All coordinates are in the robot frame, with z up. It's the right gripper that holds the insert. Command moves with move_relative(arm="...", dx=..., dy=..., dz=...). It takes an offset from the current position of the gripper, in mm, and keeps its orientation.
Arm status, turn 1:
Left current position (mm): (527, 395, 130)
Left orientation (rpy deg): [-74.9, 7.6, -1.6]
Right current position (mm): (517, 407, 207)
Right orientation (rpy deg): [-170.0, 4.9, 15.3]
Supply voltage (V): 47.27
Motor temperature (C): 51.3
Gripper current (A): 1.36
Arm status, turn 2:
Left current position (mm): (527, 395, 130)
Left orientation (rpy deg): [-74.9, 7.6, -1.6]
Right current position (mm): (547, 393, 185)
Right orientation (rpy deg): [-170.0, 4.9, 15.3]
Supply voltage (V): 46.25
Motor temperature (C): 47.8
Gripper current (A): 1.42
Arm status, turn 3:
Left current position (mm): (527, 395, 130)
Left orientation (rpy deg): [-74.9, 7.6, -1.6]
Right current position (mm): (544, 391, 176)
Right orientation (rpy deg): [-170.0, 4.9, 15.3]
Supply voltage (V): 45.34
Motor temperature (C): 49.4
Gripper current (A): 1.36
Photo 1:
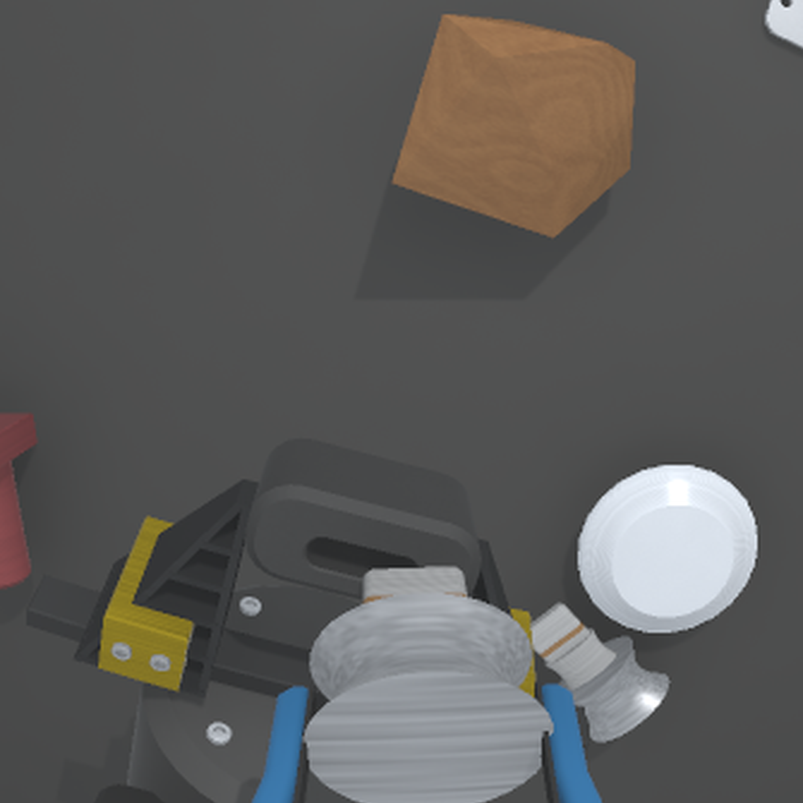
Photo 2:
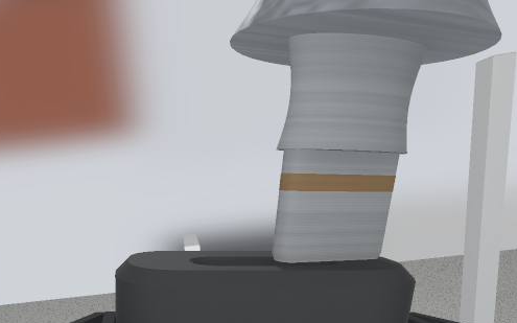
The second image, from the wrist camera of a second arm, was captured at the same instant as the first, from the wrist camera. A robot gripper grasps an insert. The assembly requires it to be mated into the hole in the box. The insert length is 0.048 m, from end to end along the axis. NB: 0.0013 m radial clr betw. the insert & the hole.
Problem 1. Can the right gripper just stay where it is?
move_relative(arm="right", dx=0, dy=0, dz=0)
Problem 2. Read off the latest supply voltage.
45.34 V
